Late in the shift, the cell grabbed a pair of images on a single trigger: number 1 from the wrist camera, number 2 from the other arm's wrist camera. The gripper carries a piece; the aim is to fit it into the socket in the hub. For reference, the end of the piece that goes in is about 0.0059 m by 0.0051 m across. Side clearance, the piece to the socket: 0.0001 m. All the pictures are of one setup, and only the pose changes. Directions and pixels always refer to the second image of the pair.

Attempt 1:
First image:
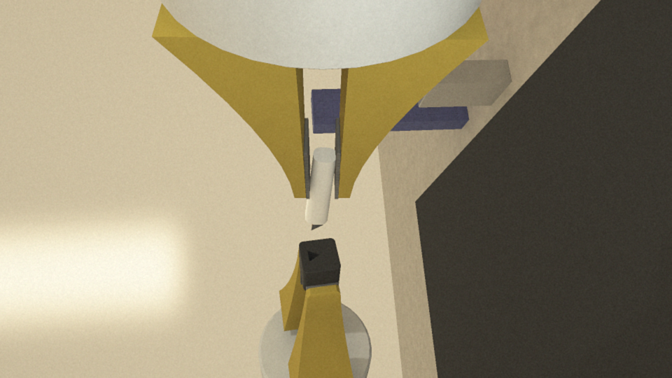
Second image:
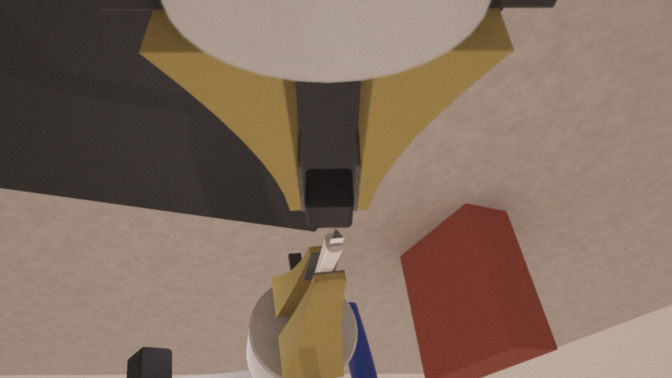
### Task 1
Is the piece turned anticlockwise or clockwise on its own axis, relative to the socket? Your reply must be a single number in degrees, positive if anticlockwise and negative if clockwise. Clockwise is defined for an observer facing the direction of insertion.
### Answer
-10

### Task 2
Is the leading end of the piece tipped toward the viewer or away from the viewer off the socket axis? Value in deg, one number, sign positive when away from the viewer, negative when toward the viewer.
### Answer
-1

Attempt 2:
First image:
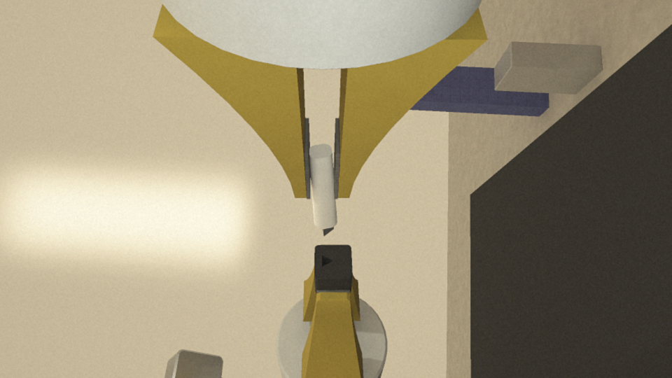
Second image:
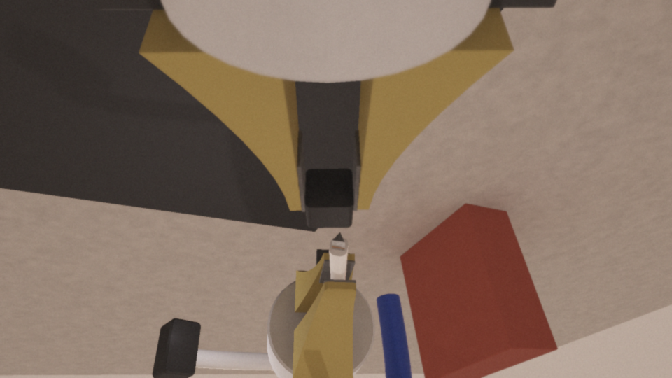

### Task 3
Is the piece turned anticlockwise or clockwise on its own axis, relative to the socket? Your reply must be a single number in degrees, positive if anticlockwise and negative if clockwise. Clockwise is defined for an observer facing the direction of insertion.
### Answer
+11

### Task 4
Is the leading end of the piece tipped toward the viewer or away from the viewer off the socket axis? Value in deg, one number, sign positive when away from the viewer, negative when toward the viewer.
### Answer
+2

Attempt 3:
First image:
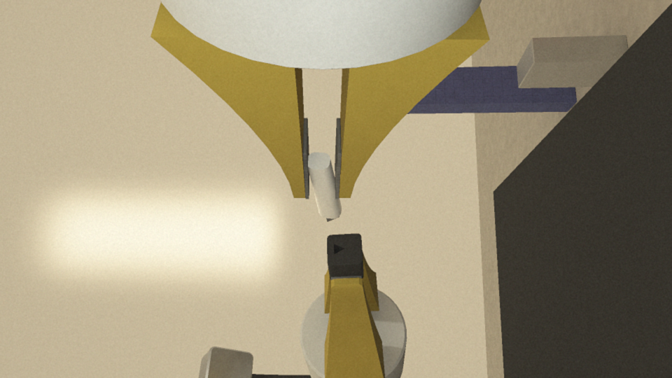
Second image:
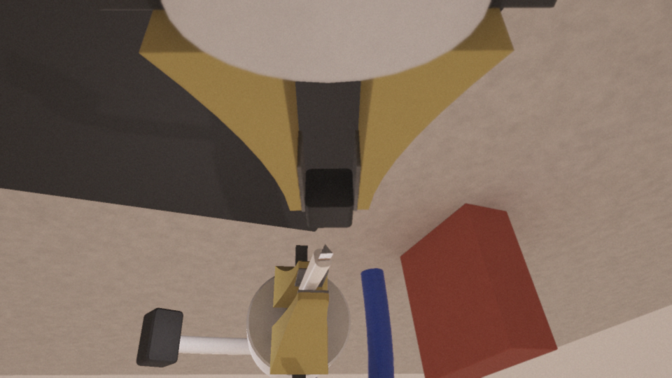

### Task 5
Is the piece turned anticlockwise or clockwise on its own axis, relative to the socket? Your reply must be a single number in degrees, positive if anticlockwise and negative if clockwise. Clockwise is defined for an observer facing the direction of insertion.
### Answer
-10

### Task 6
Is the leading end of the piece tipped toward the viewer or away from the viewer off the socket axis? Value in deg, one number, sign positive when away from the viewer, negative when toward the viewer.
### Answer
+1

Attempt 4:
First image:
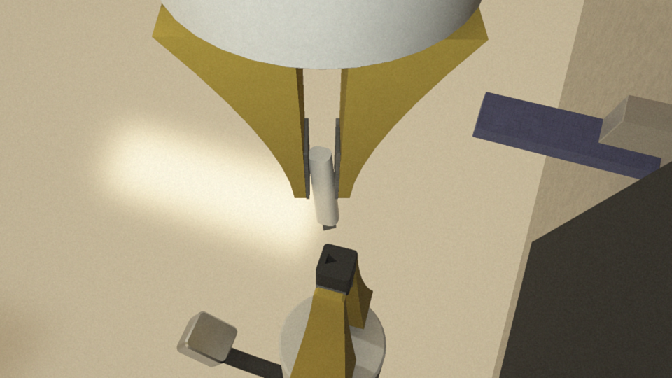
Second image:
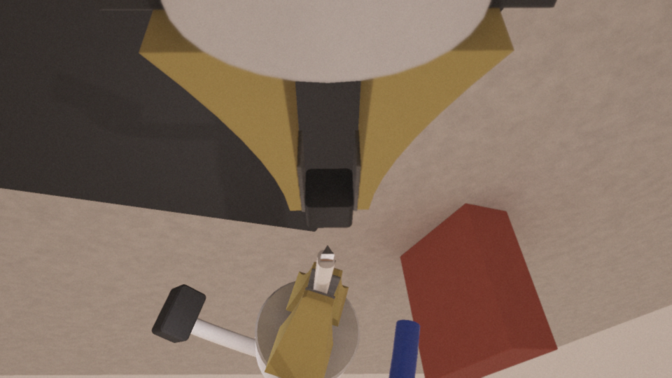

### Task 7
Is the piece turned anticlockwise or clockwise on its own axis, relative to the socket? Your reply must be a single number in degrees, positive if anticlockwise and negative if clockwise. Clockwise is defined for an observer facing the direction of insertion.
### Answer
-1

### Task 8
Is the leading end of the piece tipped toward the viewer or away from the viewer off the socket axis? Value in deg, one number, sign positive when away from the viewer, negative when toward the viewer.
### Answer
+3
